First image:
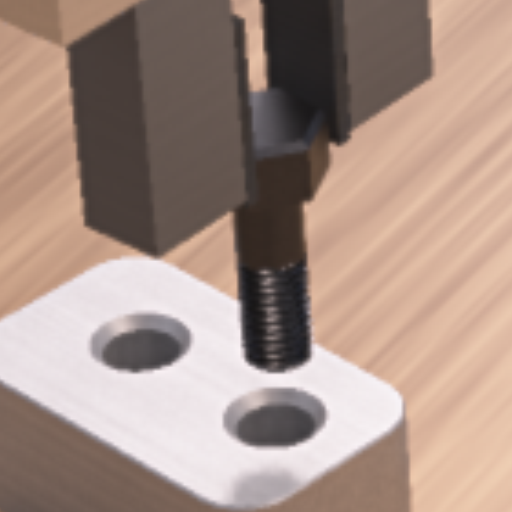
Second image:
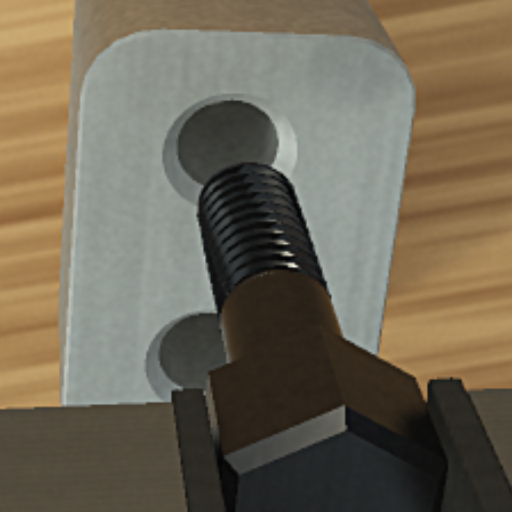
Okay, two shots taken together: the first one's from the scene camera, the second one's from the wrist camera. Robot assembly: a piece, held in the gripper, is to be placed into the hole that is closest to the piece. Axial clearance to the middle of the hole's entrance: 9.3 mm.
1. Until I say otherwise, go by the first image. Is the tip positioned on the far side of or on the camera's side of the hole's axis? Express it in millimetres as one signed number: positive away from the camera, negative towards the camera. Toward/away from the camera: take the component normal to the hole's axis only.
-1
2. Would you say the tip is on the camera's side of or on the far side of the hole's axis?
Camera's side
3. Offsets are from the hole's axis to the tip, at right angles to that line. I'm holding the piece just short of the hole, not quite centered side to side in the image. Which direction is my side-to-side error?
Rightward.
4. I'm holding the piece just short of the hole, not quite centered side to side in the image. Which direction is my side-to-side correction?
Leftward.
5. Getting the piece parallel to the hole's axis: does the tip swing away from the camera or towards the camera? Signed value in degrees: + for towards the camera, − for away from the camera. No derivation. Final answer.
0
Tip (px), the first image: (278, 353)
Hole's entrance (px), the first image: (274, 417)
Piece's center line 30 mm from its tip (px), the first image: (261, 127)
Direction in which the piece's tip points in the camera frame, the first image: [-0.05, 0.80, 0.59]
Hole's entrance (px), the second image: (229, 153)
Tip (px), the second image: (245, 203)
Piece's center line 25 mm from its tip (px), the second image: (310, 440)
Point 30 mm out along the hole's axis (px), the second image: (297, 404)
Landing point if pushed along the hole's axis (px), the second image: (229, 141)
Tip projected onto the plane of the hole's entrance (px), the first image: (283, 421)
